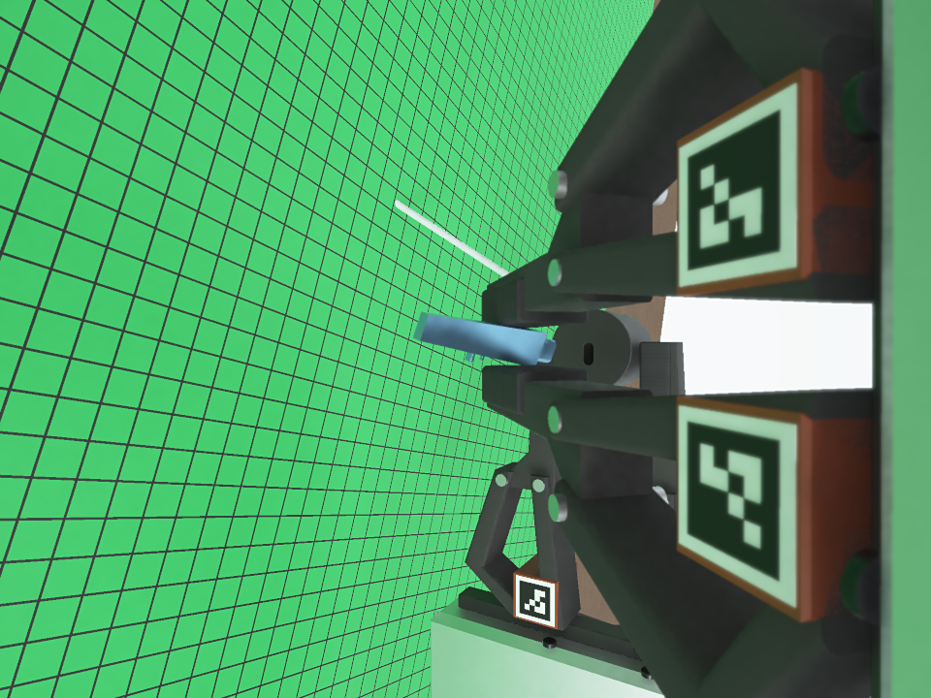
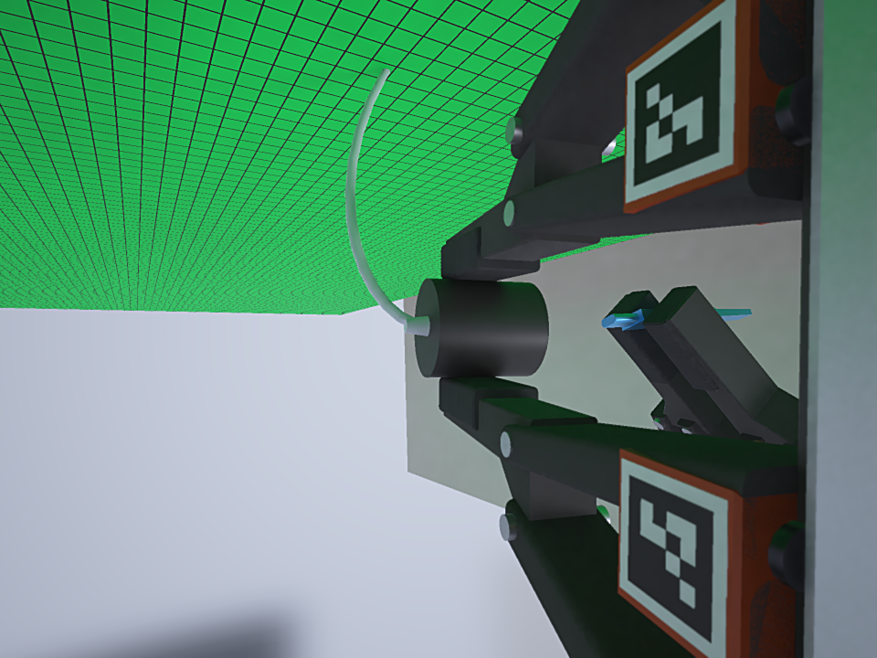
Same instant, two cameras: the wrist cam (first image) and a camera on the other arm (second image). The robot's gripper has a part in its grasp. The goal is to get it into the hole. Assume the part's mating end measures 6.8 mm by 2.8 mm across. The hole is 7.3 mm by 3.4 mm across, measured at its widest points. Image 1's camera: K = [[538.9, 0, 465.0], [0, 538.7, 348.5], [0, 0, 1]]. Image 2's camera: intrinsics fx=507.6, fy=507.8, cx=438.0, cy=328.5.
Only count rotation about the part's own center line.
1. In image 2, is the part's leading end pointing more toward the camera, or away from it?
Toward

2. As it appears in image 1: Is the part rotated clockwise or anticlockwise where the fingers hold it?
Clockwise

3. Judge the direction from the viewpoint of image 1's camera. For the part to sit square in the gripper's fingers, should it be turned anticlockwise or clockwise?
Anticlockwise
